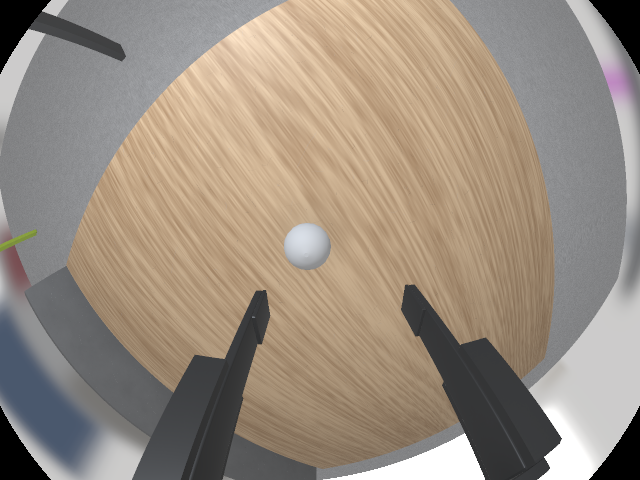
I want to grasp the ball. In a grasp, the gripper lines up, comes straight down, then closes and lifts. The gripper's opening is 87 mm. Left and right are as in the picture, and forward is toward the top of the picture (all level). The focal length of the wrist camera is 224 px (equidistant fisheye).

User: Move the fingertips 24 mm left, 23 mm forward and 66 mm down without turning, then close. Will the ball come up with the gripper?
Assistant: No.

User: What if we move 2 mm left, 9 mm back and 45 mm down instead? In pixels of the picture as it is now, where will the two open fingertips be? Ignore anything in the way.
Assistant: (277, 283) and (381, 279)

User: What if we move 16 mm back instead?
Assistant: (271, 322) and (398, 316)

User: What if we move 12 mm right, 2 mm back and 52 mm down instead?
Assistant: (294, 271) and (394, 267)
